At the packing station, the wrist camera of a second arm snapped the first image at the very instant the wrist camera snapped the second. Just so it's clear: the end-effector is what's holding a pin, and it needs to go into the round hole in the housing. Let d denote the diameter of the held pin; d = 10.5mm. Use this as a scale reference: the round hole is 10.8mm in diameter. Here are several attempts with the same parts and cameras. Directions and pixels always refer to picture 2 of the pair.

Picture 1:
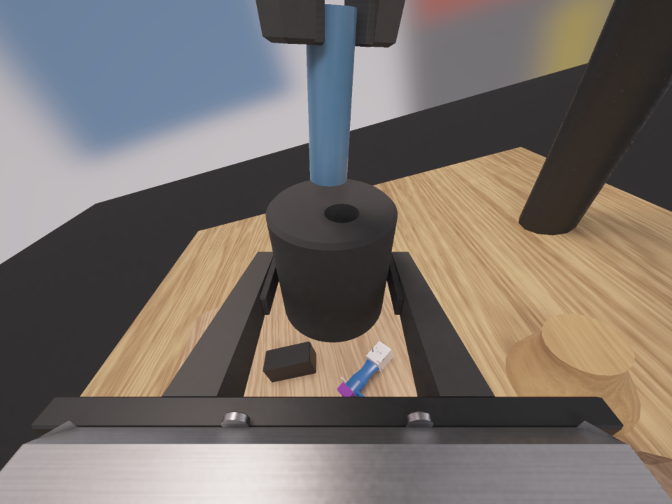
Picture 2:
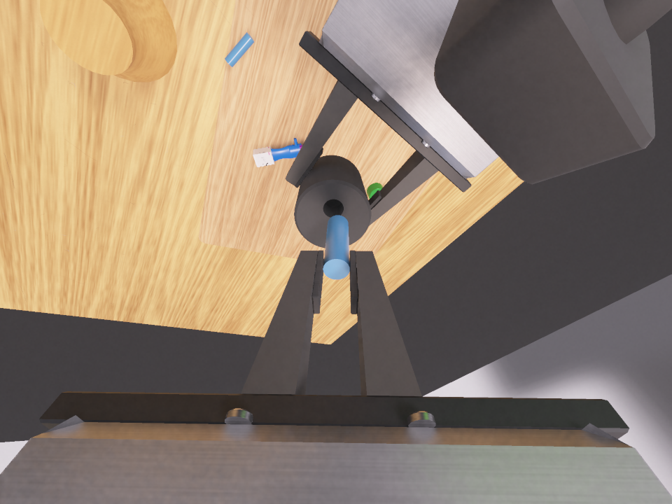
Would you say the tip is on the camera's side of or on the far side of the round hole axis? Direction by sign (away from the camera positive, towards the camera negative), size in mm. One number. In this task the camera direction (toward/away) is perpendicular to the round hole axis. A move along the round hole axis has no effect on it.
3.8

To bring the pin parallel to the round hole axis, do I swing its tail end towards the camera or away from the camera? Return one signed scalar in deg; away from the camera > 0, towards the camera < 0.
0

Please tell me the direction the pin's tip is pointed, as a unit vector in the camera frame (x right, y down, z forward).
[0.02, -0.57, 0.82]

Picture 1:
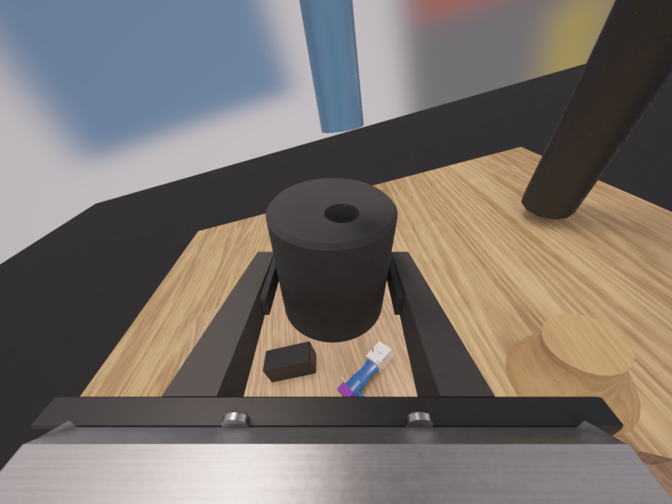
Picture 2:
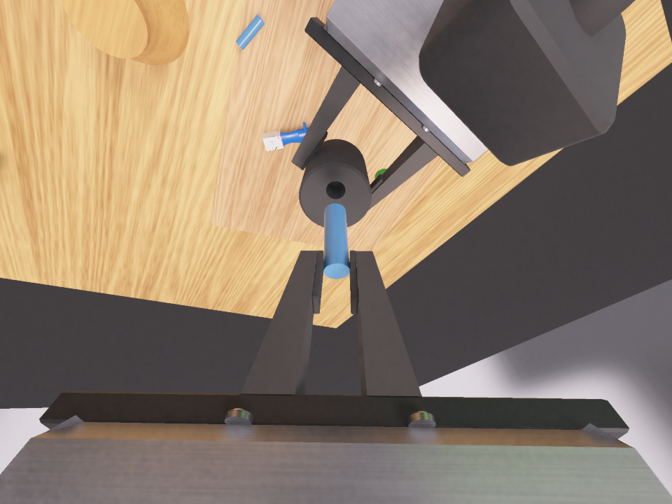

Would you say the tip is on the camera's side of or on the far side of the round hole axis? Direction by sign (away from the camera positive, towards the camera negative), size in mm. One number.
0.0

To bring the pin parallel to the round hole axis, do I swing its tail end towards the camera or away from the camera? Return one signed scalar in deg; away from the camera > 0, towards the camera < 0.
-11

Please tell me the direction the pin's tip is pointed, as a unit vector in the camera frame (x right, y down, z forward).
[-0.03, -0.76, 0.65]

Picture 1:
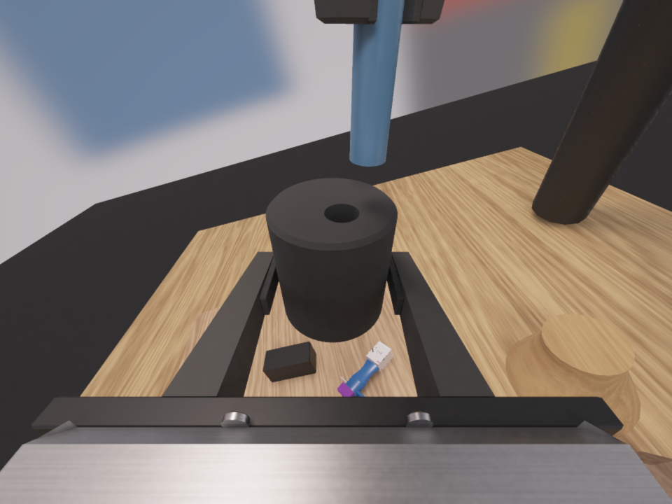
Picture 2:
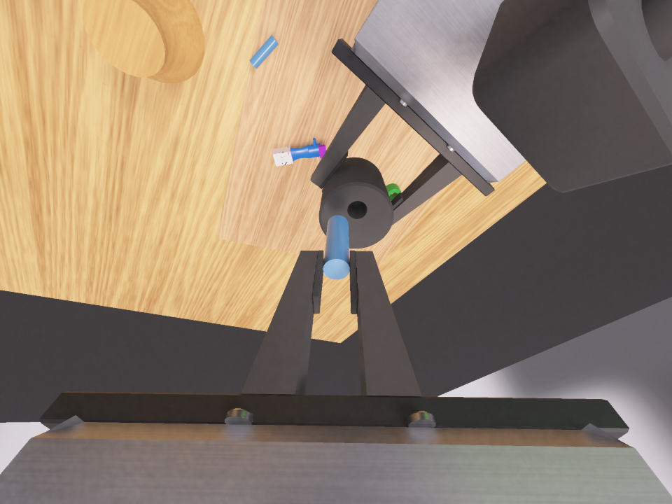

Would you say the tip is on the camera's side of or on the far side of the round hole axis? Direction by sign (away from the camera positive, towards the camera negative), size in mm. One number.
0.7

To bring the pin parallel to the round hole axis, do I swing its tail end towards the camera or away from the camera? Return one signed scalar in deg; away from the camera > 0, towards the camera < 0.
0

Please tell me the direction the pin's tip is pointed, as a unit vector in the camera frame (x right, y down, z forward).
[0.02, -0.57, 0.82]

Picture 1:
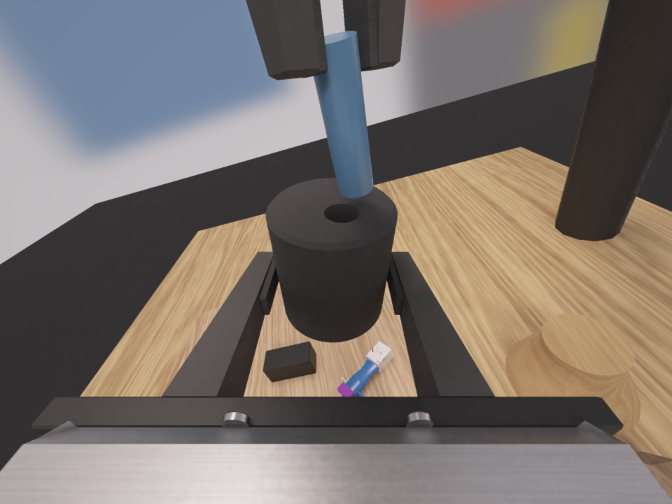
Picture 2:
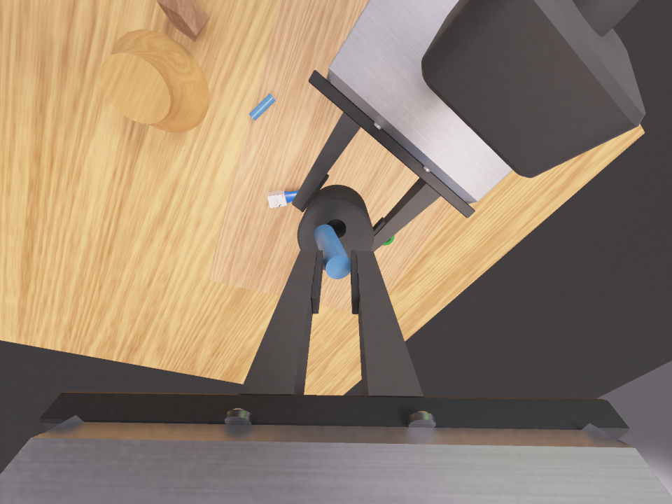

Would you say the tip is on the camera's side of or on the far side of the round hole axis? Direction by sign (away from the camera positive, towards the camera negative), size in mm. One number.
1.4

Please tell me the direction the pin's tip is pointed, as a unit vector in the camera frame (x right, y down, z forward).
[-0.20, -0.42, 0.89]

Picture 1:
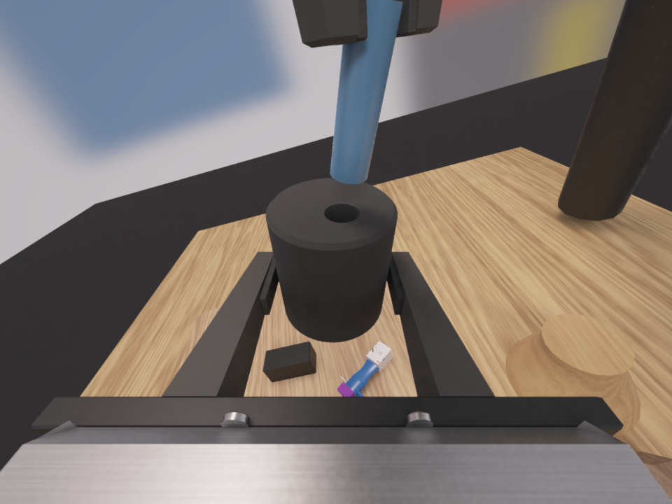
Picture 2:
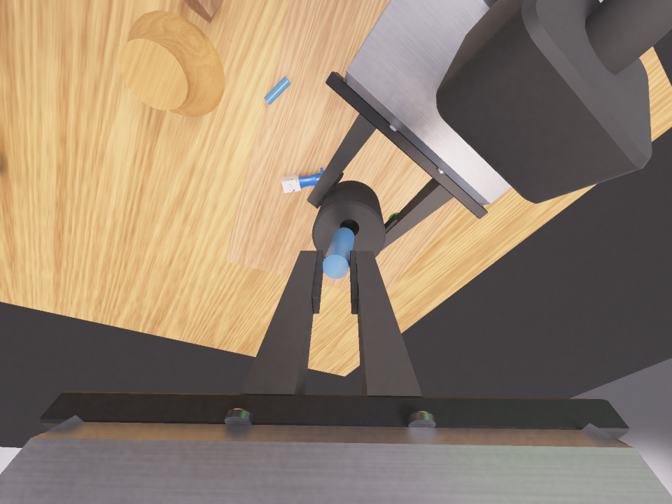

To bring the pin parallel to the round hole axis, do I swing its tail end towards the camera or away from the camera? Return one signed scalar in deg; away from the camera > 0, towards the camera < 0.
6

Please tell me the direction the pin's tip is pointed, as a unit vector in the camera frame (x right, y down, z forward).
[0.12, -0.37, 0.92]
